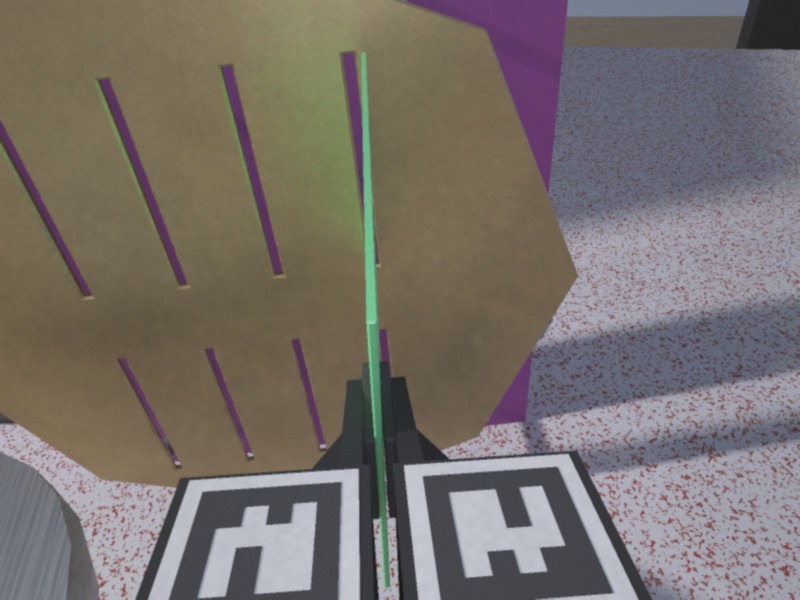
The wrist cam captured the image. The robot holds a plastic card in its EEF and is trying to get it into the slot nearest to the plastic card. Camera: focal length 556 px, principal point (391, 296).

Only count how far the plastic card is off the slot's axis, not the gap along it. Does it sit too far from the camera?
No.
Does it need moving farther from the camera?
Yes.
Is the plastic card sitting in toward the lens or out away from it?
in
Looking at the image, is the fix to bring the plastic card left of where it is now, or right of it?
The fix is to bring it left.
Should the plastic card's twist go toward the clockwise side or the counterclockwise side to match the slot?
counterclockwise
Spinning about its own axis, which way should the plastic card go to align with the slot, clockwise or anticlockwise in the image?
It should go anticlockwise.
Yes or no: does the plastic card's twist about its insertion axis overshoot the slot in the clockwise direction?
Yes
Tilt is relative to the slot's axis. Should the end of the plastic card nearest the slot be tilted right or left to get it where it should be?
left
